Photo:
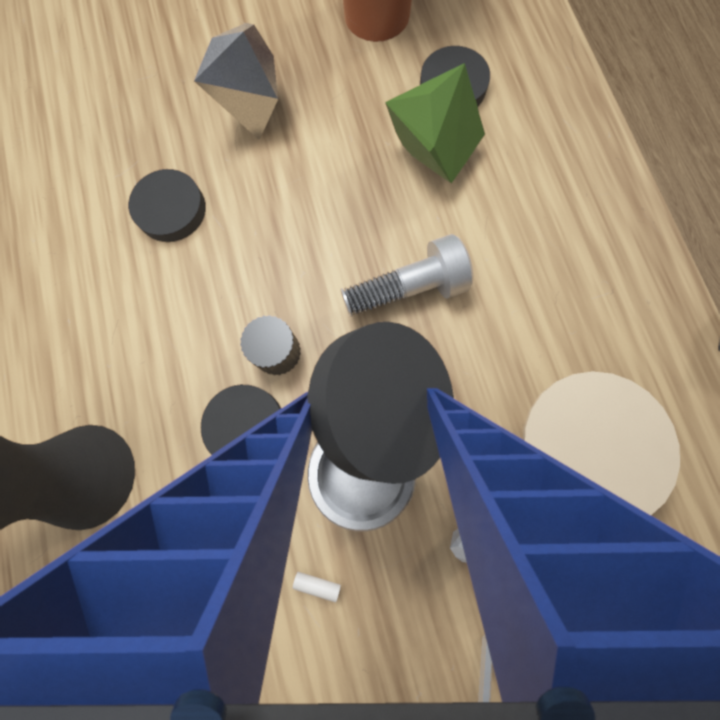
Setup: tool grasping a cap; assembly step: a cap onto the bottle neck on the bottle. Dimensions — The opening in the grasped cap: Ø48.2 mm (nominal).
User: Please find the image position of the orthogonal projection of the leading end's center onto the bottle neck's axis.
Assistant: [357, 483]
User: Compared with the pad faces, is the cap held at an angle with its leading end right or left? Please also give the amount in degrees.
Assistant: 35° left
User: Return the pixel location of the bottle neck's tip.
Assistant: [361, 474]
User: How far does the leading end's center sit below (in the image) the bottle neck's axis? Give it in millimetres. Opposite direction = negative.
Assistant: -26
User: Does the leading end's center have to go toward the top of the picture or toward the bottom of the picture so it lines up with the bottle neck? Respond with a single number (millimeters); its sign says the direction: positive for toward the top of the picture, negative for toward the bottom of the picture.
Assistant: -26
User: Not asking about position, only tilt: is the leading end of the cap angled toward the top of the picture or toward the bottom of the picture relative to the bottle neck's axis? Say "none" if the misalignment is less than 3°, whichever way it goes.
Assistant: none
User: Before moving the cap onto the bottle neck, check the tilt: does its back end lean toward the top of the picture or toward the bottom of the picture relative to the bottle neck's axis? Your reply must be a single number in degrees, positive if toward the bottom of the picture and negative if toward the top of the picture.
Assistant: 1
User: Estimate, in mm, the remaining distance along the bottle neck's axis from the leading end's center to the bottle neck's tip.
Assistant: Unclear when looking along the axis: probably 44 to 65 mm. A look from the side would settle it.
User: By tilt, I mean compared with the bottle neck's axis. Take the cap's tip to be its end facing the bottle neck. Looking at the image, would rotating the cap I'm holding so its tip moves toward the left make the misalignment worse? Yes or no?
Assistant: Yes
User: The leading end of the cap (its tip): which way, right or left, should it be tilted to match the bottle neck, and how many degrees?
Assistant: Right, 35°
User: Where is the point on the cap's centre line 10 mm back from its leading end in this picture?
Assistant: [393, 400]
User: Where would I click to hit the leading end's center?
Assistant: [374, 403]
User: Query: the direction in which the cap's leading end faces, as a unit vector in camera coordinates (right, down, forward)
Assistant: [-0.55, 0.15, 0.82]
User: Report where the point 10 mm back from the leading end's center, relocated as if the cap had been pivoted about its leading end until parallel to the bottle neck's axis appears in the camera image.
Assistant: [375, 399]
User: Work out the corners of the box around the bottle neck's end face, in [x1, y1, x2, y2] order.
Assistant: [309, 422, 412, 529]
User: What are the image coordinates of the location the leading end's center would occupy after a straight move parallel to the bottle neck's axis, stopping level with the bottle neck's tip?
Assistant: [374, 414]
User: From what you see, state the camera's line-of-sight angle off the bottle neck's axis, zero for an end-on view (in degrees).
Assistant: 3
